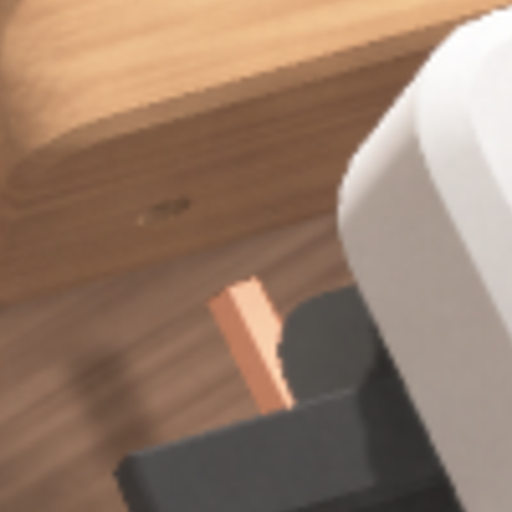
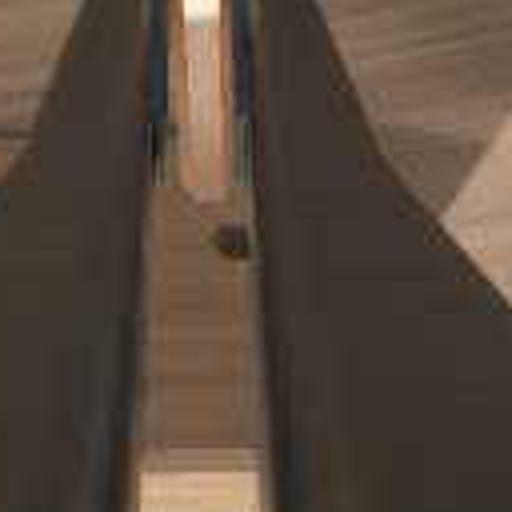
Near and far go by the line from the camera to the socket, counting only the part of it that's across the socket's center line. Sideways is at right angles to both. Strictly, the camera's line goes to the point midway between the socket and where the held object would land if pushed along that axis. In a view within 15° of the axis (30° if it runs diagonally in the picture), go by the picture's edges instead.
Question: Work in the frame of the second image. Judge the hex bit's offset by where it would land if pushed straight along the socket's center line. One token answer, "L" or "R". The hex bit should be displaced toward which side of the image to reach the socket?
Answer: R
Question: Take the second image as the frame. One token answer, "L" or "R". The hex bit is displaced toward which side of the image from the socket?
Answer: L
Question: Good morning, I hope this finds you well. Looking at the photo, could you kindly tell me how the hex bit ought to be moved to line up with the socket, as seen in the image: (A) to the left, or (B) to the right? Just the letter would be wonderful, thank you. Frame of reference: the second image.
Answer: B
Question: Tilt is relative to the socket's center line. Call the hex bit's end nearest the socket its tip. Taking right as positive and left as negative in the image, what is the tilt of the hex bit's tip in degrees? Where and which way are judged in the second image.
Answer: 2°
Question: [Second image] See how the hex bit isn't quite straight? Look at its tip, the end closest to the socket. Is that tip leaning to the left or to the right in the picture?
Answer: Right
